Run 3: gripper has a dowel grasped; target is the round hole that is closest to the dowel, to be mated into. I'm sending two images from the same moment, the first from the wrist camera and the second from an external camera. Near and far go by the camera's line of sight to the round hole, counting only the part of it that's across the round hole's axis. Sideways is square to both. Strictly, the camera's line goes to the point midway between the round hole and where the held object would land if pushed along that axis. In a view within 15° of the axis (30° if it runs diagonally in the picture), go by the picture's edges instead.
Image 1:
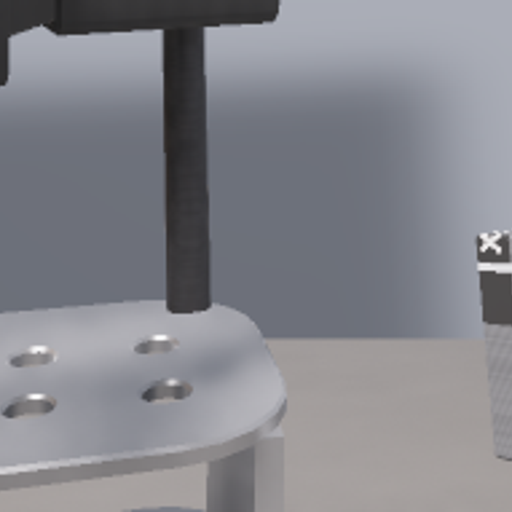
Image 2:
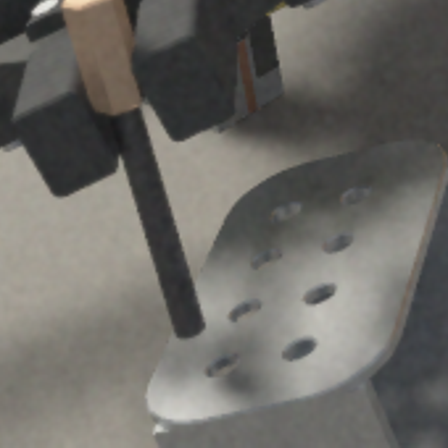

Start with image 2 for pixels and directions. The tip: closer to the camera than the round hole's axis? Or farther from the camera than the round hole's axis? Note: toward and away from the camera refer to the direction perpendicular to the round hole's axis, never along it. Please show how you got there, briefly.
Image 2: tip at (190, 329), round hole at (222, 365)
Image 1: tip at (189, 308), round hole at (165, 391)
Let g be the gap along the axis, d the offset away from image 2's camera, and s the offset to the right in image 2
s ≈ -2.0 mm
In image 2 it looks 6.8 mm out along the axis: 0.87 g + 0.49 d = 6.8
In image 1 it looks 2.4 mm across the axis (right is positive): -0.82 d - 0.57 s = 2.4
Solving: g = 8.7 mm, d = -1.5 mm
Final answer: Closer
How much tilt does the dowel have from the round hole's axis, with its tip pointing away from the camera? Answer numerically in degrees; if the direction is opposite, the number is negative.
3
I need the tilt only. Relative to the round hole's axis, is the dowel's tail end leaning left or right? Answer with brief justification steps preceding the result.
Tip at (190, 329)
50 mm back along its center line: (101, 35)
If it were straight, that would be at (59, 45)
The difference has a component of 42.9 px right
At about 7.24 px/mm, that's 42.9 / 7.24 = 5.9 mm
Its tail end leans asin(5.9 / 50) = 7° that way, so its tip points left
Final answer: Right
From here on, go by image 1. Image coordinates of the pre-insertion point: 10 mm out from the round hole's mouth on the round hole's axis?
(166, 294)
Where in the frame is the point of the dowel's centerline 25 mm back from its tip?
(184, 69)
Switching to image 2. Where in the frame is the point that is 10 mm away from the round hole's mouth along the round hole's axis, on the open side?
(197, 311)
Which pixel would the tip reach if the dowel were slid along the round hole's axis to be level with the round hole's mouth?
(211, 376)
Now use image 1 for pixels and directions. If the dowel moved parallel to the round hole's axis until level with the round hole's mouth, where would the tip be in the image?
(188, 392)
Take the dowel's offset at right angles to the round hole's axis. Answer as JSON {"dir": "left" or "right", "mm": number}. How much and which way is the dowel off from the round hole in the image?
{"dir": "right", "mm": 2.4}
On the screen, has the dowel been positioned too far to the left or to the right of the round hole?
It has been positioned too far to the right.
